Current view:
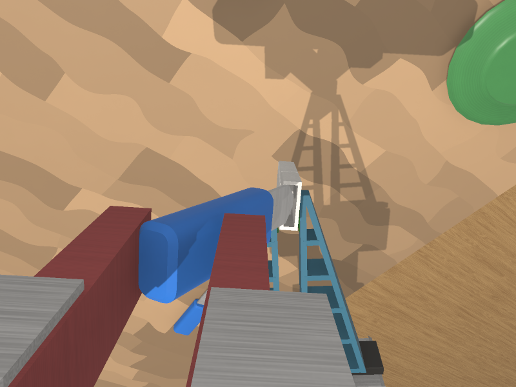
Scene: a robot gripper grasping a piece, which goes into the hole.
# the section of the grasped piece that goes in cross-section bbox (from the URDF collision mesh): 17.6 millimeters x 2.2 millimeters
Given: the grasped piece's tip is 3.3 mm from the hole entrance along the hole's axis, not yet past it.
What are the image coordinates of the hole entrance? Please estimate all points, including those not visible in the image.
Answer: [290, 206]
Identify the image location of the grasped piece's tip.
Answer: [291, 200]
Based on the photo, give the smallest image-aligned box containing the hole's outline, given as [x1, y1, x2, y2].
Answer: [283, 184, 298, 227]
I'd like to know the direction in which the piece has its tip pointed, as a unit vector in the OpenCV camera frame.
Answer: [0.45, -0.16, 0.88]
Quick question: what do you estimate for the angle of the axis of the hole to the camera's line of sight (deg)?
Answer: 17
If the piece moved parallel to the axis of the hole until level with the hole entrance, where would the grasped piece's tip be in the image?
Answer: [291, 199]
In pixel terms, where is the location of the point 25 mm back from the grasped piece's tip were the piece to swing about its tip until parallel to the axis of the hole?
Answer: [296, 216]
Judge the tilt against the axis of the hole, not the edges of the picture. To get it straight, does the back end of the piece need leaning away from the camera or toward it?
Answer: Away from the camera
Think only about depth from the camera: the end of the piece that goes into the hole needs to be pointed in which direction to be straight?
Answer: Toward the camera
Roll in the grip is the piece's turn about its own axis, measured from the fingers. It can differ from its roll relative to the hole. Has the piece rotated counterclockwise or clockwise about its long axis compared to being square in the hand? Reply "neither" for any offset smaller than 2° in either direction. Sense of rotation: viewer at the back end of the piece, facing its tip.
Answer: neither
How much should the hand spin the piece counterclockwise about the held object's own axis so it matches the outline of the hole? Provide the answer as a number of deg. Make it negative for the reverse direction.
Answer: 0
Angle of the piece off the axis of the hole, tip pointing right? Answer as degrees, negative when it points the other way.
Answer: 25
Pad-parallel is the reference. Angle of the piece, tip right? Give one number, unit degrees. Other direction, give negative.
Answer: 27
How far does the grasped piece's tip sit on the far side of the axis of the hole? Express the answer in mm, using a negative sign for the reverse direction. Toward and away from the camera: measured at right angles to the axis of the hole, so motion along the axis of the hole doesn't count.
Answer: -3.3
